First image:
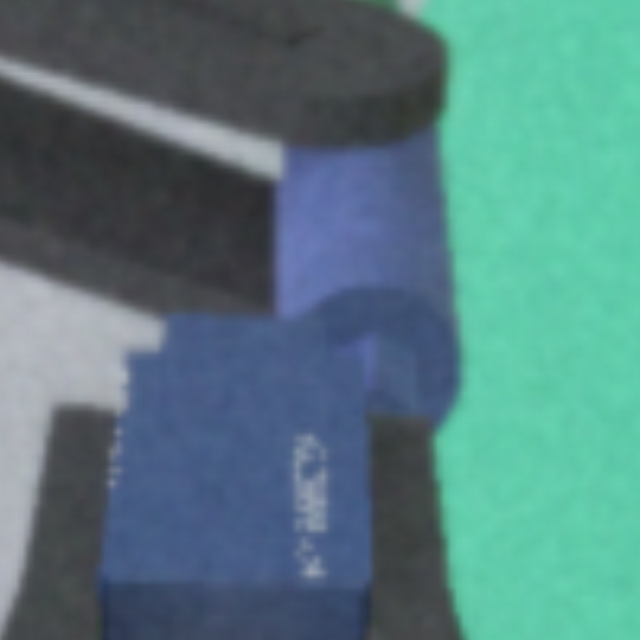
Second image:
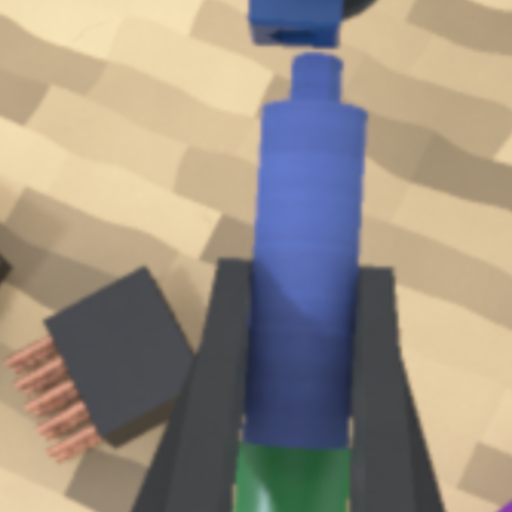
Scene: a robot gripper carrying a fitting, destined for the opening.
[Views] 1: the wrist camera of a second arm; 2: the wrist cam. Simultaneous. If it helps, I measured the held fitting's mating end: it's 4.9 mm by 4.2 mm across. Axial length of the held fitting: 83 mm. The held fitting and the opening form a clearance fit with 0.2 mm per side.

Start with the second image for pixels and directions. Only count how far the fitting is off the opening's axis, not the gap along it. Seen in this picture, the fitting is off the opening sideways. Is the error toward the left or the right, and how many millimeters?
Toward the right, 2 mm
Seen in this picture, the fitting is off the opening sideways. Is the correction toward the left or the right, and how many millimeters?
Toward the left, 2 mm
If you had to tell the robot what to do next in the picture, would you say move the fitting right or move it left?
I'd say move it left.
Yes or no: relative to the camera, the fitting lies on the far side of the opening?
Yes
